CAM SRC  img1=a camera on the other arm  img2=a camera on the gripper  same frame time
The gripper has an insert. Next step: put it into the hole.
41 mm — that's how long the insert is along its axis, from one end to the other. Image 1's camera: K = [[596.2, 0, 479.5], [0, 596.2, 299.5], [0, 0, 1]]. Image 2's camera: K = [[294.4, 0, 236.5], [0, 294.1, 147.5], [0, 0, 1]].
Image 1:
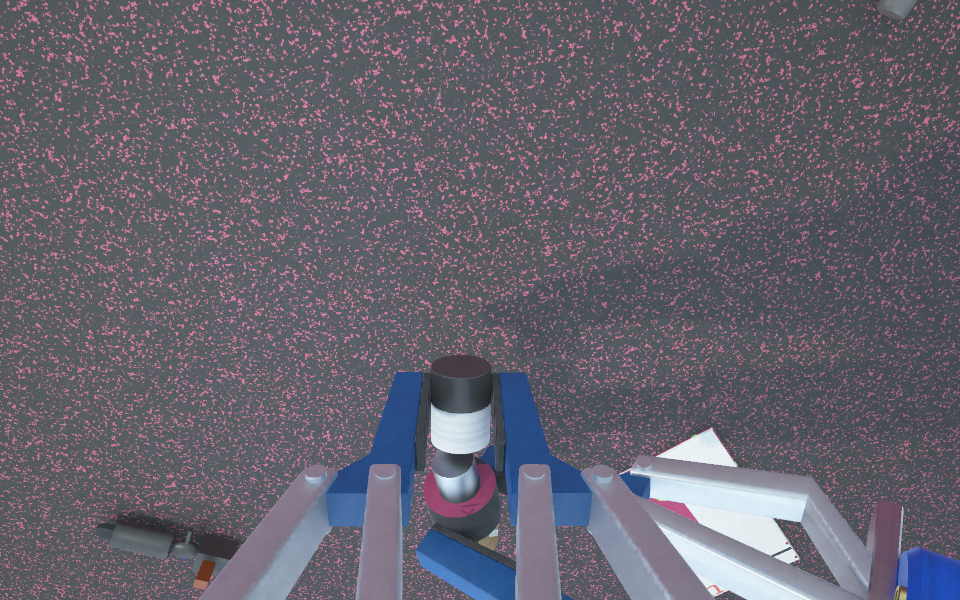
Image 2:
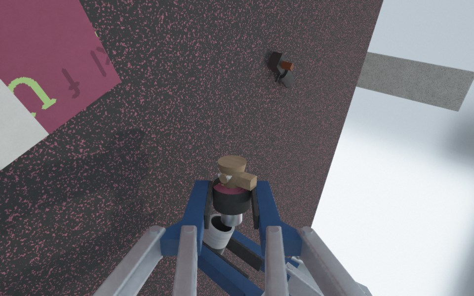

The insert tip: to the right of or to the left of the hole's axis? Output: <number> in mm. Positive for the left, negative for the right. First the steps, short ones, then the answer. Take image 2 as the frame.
Tip at [231, 220], hole at [221, 223]
Gap along the axis ≈ 5.1 mm
Pushed straight in, it lands at [228, 226]
Its miss has a component of 7.5 px to the right
Scale that way ≈ 1.58 px/mm
Offset = 7.5 / 1.58 = 4.7 mm
Answer: -4.7
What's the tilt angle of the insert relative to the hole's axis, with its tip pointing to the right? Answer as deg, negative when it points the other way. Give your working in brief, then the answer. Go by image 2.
Tip at [231, 220]
30 mm back along its center line: [231, 178]
If it were straight, that would be at [250, 182]
The difference has a component of 18.2 px to the left
At about 1.69 px/mm, that's 18.2 / 1.69 = 10.8 mm
Its tail end leans asin(10.8 / 30) = 21° that way, so its tip points to the right
Answer: +21
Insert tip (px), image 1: [452, 460]
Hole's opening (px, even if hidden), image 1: [460, 438]
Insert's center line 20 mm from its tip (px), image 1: [463, 500]
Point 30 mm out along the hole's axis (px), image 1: [459, 521]
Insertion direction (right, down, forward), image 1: [0.02, -0.96, -0.29]
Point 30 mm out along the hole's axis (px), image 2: [239, 186]
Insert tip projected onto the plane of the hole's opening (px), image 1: [452, 445]
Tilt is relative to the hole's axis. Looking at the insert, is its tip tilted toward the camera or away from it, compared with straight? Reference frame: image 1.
toward
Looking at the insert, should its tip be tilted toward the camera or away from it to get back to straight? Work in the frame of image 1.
away
